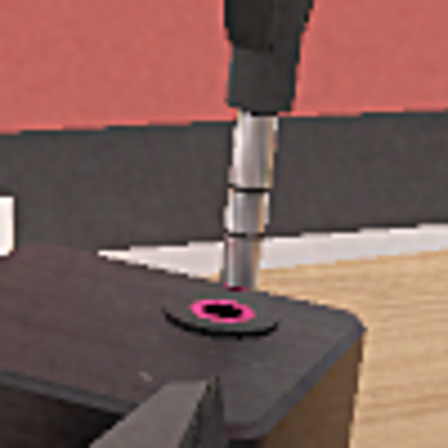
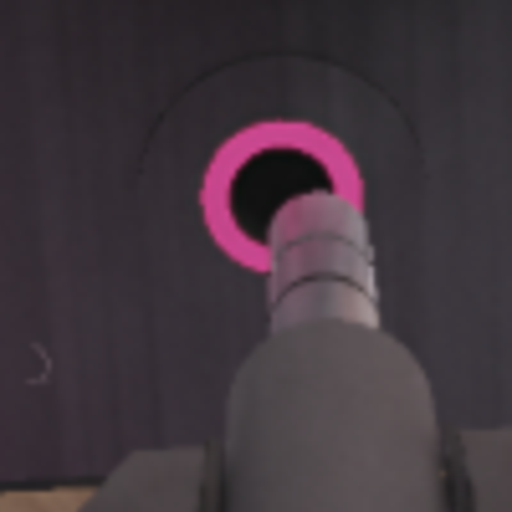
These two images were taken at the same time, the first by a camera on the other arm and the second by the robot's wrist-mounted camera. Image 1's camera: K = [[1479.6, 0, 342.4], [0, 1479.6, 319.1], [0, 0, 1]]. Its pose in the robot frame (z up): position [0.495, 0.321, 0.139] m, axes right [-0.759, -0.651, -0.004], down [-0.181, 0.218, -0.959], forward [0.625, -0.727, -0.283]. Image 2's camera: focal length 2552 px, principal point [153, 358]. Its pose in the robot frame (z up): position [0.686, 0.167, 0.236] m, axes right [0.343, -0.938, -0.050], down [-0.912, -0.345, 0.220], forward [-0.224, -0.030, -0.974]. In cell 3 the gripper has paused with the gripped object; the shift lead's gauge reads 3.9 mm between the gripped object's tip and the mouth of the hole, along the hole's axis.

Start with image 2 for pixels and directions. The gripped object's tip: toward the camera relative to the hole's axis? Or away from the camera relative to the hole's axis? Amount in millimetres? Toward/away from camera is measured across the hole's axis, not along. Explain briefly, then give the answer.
Image 2: leading end at [318, 235], hole at [282, 198]
Image 1: leading end at [238, 287], hole at [222, 310]
Let g be the gap along the axis, d the offset away from image 2's camera, and s the offset to the right in image 2
s ≈ 2.2 mm
In image 2 it looks 2.5 mm out along the axis: 0.3 g + 0.95 d - 0.02 s = 2.5
In image 1 it looks 4.2 mm out along the axis: 0.95 g - 0.11 d + 0.3 s = 4.2
Solving: g = 3.9 mm, d = 1.4 mm
So: away, 1.4 mm
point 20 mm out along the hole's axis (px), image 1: [236, 192]
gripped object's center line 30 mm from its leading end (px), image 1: [259, 106]
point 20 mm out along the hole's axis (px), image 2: [284, 301]
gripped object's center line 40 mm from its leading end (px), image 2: [334, 491]
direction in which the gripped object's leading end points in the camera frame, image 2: [0.04, -0.36, 0.93]
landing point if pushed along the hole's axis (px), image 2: [316, 217]
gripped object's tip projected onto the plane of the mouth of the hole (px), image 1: [235, 309]
